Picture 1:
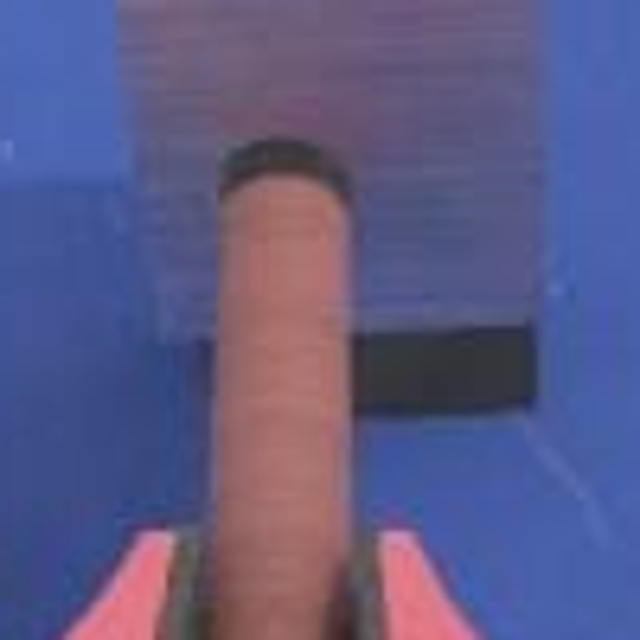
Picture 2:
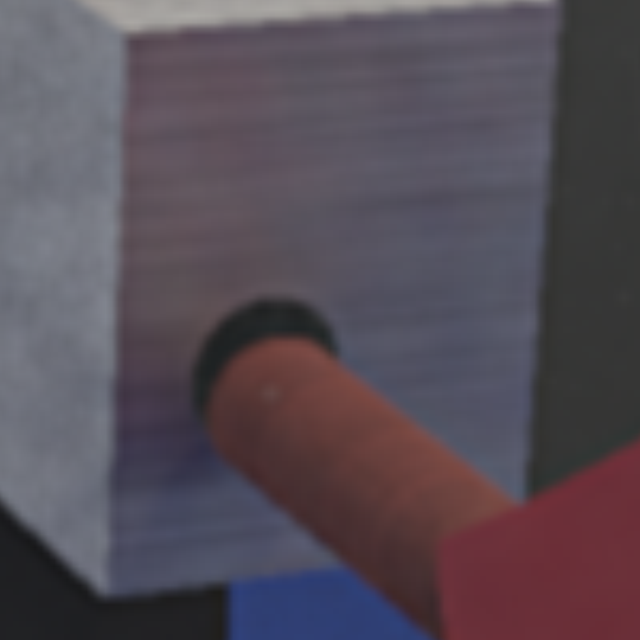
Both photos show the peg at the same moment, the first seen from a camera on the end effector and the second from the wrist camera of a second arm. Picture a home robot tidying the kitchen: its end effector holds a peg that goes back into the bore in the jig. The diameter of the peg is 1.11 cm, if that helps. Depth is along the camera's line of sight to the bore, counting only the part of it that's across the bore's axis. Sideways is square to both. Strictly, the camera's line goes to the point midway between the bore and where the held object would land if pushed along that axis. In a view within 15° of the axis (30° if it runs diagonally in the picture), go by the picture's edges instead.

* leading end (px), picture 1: (284, 224)
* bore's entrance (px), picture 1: (281, 194)
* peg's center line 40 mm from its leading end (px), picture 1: (279, 564)
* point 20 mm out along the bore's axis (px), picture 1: (279, 346)
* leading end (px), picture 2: (275, 407)
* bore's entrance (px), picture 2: (265, 374)
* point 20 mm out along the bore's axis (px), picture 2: (384, 466)
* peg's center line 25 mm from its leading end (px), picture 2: (426, 531)
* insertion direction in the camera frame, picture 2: [-0.42, -0.37, 0.83]
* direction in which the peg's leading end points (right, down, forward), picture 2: [-0.42, -0.39, 0.82]
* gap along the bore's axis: 1.8 mm
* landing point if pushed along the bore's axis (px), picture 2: (265, 400)
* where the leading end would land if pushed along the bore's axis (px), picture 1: (284, 212)

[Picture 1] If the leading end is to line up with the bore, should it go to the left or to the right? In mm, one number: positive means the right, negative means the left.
-0.3

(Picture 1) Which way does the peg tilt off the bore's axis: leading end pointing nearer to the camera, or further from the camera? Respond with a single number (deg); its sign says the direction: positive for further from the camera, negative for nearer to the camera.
-1

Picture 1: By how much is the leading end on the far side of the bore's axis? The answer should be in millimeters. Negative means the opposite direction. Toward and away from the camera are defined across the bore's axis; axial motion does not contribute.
+2.0

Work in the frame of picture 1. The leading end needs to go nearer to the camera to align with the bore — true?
yes

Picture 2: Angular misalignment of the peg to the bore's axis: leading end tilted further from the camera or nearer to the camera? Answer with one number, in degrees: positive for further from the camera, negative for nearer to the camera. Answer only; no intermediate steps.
0

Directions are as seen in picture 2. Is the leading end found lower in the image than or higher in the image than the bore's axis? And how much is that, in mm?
lower, 1.5 mm
